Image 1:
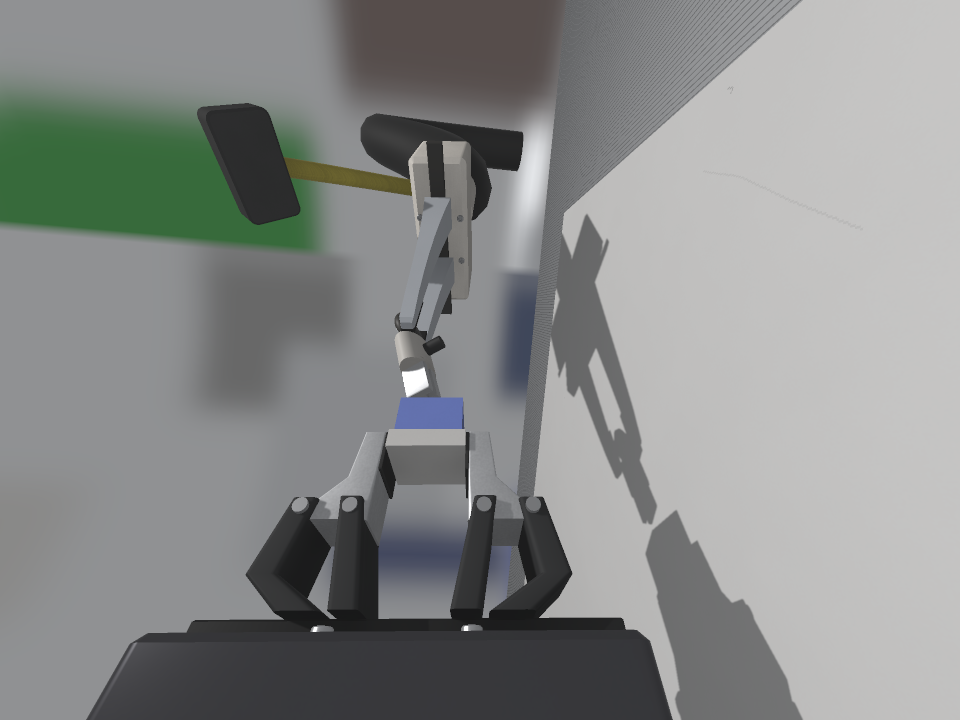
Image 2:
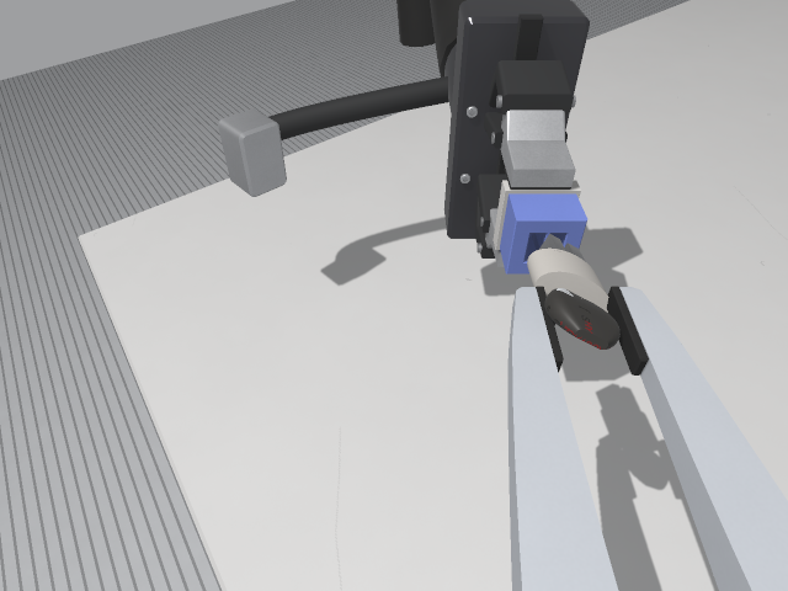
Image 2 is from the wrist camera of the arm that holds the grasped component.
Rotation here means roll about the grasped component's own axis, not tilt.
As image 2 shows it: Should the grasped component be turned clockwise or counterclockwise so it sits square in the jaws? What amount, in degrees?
Counterclockwise, 26°
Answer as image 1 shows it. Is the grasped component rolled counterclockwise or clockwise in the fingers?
Counterclockwise
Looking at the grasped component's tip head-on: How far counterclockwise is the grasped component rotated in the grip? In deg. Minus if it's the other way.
26
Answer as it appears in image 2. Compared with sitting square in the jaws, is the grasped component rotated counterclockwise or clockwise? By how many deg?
Clockwise, 26°
